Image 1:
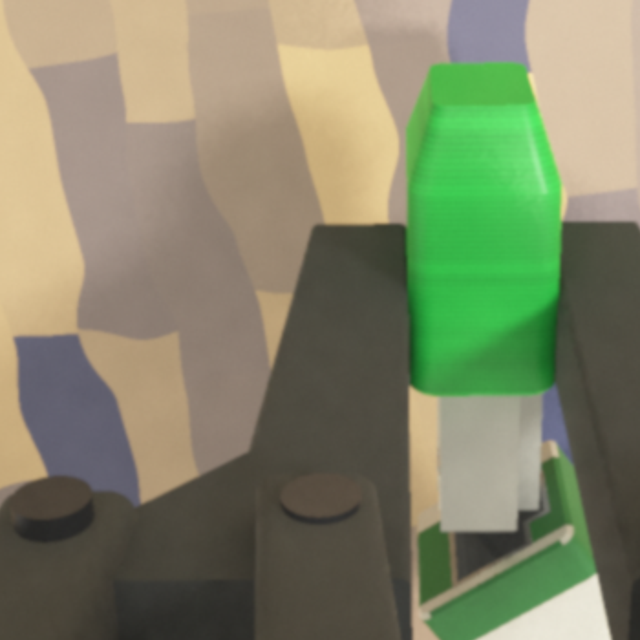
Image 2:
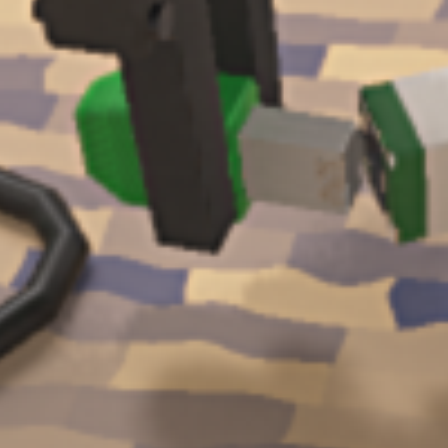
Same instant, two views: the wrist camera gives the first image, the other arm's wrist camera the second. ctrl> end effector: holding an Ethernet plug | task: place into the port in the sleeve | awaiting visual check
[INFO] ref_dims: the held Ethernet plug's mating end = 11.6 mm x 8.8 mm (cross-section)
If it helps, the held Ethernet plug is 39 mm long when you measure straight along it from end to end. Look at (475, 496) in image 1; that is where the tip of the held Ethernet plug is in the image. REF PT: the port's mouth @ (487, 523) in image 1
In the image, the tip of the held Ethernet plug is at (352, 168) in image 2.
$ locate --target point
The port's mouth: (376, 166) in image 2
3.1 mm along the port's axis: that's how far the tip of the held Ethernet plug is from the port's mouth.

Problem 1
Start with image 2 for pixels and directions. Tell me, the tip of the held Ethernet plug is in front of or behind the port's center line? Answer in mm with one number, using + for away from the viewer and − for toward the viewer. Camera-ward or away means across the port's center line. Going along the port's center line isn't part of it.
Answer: 0.5
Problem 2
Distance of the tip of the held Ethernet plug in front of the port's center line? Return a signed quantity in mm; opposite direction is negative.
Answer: -0.5
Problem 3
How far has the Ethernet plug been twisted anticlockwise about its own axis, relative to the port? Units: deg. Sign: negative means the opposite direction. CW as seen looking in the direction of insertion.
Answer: 0
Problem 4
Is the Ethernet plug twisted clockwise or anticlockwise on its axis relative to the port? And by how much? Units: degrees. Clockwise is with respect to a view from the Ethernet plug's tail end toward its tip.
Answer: 0 degrees
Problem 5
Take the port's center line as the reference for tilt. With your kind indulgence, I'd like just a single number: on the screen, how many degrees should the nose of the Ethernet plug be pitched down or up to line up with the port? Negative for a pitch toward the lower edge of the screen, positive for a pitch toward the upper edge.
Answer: +21°
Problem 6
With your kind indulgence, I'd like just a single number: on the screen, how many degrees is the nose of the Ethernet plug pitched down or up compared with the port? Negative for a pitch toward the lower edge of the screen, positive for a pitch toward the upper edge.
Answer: -21°
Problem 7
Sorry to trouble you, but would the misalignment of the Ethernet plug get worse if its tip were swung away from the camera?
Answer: No
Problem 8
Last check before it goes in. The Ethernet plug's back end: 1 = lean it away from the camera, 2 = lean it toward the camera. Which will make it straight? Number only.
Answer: 2
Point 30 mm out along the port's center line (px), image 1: (294, 278)
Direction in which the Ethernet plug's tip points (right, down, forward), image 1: [0.01, 0.91, 0.41]
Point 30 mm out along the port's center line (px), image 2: (161, 216)
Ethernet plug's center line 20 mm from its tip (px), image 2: (214, 146)
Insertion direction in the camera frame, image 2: [0.96, -0.23, 0.13]
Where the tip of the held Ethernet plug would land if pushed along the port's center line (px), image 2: (374, 163)
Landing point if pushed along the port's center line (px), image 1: (493, 520)
